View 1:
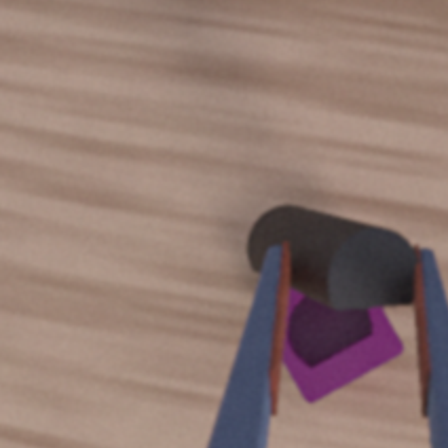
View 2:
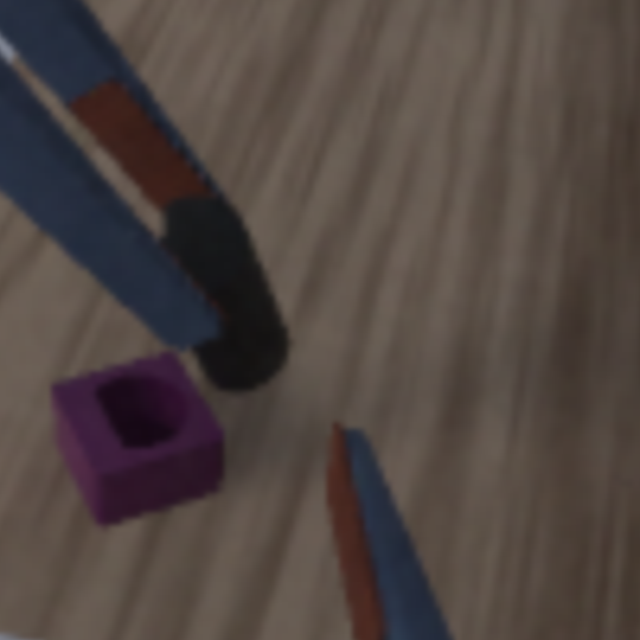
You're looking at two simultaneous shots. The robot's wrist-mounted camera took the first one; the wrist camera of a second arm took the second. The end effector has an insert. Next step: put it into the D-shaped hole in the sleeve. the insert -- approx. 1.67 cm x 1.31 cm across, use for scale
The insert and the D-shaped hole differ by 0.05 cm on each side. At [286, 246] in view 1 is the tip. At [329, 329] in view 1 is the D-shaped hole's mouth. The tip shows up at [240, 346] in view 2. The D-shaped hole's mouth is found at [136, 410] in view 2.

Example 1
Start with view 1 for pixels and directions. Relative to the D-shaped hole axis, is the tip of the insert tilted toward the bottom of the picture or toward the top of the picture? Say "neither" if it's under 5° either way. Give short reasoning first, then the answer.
Tip at [286, 246]
30 mm back along its center line: [353, 270]
If it were straight, that would be at [277, 237]
The difference has a component of 32.6 px toward the bottom of the picture
At about 6.02 px/mm, that's 32.6 / 6.02 = 5.4 mm
Its tail end leans asin(5.4 / 30) = 10° that way, so its tip points toward the top of the picture
So: Up
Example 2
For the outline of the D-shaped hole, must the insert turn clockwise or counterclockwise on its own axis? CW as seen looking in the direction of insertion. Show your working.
Across its tip, its midline runs from [285, 279] to [288, 213]
Matched to the D-shaped hole, that would run from [300, 274] to [272, 217]
So it's rolled about 30° clockwise
So: Counterclockwise
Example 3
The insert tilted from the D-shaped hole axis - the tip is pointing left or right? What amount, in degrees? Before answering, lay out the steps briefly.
Tip at [286, 246]
30 mm back along its center line: [353, 270]
If it were straight, that would be at [277, 237]
The difference has a component of 75.4 px right
At about 6.04 px/mm, that's 75.4 / 6.04 = 12.5 mm
Its tail end leans asin(12.5 / 30) = 25° that way, so its tip points left
So: Left, 25°
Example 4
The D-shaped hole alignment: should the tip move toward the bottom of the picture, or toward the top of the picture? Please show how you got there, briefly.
Tip at [286, 246], D-shaped hole at [329, 329]
Gap along the axis ≈ 8.8 mm
Pushed straight in, it lands at [288, 248]
Its miss has a component of 80.9 px toward the top of the picture
Scale that way ≈ 4.9 px/mm
Offset = 80.9 / 4.9 = 16.5 mm
So: Down
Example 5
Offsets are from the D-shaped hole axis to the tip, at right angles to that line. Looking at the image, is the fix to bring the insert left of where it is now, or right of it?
The fix is to bring it right.
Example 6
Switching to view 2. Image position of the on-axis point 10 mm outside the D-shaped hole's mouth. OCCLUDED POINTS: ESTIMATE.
[136, 367]
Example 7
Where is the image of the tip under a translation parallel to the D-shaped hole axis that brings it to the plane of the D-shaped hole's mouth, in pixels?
[238, 384]
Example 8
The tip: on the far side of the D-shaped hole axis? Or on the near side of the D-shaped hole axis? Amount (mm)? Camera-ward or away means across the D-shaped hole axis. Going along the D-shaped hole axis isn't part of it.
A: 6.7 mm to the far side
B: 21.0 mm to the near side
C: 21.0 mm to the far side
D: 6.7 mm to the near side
A
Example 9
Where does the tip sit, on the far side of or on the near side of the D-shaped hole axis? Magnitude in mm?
Far side, 6.7 mm
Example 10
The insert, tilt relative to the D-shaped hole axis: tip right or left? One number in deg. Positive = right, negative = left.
13
